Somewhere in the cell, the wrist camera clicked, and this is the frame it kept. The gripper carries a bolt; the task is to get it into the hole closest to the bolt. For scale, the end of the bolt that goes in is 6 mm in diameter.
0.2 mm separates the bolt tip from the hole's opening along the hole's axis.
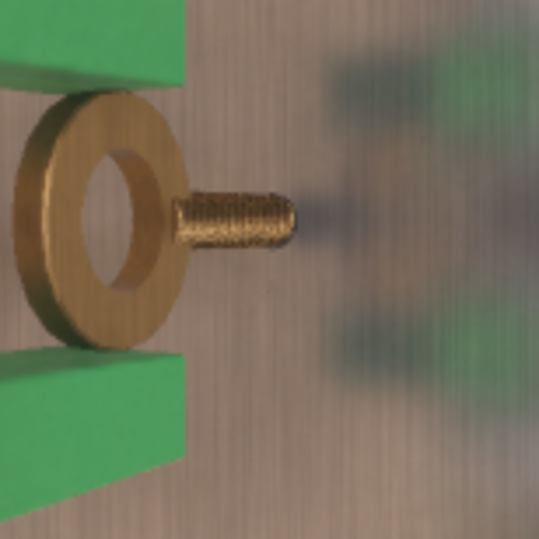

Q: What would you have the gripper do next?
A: It's lined up and straight, so push it straight in.
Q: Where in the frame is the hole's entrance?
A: (272, 221)
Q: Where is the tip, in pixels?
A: (272, 220)
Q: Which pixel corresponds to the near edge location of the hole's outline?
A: (298, 221)
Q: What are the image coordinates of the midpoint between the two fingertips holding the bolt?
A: (115, 220)
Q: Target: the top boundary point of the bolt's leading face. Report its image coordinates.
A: (271, 194)
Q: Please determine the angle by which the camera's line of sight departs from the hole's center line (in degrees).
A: 28
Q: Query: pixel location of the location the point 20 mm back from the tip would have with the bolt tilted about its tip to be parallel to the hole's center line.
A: (175, 220)
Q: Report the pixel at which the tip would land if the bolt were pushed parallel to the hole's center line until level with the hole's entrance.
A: (272, 220)
